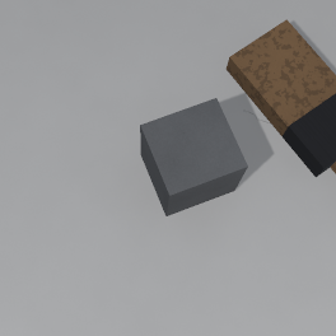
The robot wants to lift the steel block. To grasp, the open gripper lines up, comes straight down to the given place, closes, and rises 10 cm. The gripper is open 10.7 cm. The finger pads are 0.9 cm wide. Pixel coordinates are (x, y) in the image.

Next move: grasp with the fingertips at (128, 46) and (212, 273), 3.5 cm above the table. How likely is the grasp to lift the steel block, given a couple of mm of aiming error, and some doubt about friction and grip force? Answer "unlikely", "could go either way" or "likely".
could go either way
